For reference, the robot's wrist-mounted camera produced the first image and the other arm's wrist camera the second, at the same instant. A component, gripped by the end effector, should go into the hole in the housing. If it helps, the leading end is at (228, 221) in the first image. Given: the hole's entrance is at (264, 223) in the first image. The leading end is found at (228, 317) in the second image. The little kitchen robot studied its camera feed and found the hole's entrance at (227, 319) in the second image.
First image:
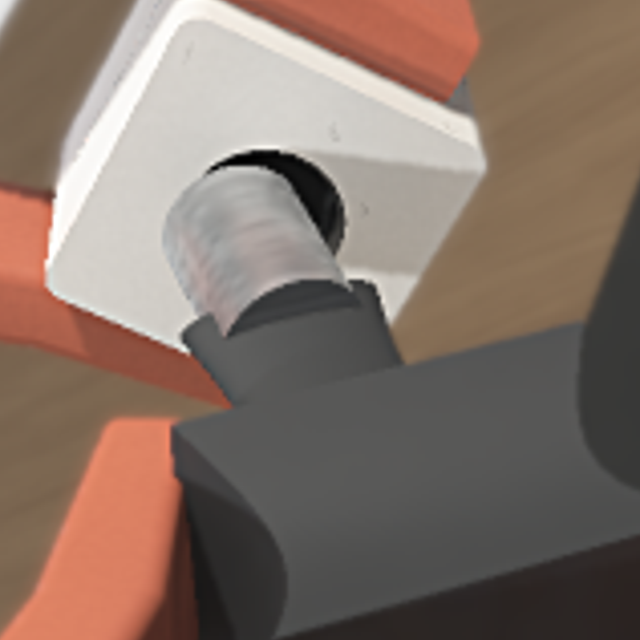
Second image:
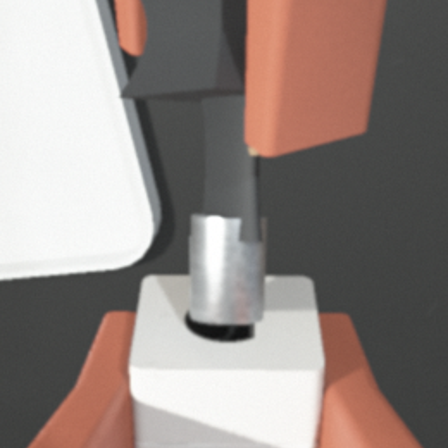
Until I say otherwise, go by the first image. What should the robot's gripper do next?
Tilt the component's rear end 19° left and 12° toward the camera, pivoting on its leading end. Turn it 30° clockwise, as seen from its rear end. Move the component 2.8 mm right and 1.3 mm away from the camera. Then guide it straight in.
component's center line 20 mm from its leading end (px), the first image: (321, 387)
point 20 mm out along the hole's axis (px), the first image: (268, 354)
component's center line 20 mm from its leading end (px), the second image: (231, 176)
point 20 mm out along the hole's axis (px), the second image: (228, 193)
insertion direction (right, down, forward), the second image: [-0.01, 0.86, 0.51]
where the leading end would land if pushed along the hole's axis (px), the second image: (228, 330)
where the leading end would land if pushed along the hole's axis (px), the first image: (228, 208)
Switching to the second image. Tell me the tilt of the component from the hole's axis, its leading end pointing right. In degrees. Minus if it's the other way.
-1
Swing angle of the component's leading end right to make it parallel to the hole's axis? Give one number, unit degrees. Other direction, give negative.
1
